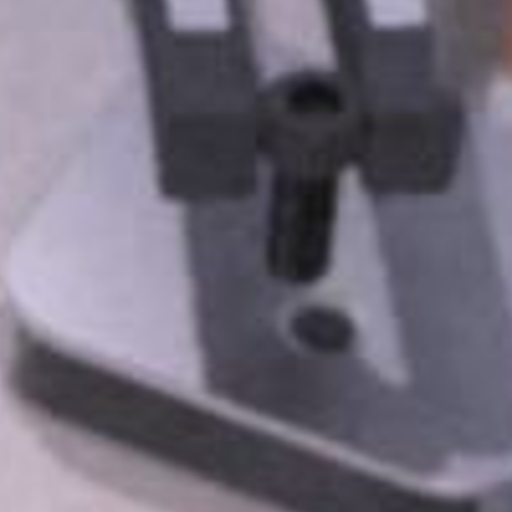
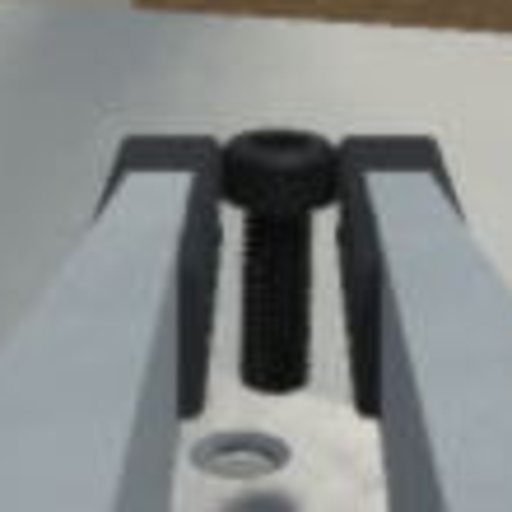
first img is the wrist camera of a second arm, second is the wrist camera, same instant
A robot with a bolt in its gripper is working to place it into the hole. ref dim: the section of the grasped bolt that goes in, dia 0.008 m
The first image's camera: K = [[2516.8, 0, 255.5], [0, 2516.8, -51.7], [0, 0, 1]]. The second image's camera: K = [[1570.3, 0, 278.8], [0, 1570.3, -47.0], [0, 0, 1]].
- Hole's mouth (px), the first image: (324, 322)
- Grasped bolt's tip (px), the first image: (298, 263)
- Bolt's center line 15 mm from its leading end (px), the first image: (307, 174)
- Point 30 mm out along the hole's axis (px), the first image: (350, 142)
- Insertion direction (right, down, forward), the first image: [-0.08, 0.77, 0.63]
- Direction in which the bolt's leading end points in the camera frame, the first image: [-0.06, 0.76, 0.65]
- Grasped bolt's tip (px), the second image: (274, 381)
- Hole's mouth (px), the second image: (239, 453)
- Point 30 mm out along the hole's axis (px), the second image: (238, 191)
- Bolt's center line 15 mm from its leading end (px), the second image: (277, 248)
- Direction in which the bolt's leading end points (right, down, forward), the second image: [-0.02, 0.99, 0.15]
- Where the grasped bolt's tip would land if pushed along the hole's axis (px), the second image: (274, 459)
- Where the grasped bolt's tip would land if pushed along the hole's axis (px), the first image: (291, 315)
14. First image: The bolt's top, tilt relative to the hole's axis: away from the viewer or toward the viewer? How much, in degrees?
Toward, 1°
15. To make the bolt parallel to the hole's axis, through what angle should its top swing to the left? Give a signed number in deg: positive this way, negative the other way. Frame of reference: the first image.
-1
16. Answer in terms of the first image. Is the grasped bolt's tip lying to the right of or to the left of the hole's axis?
Left
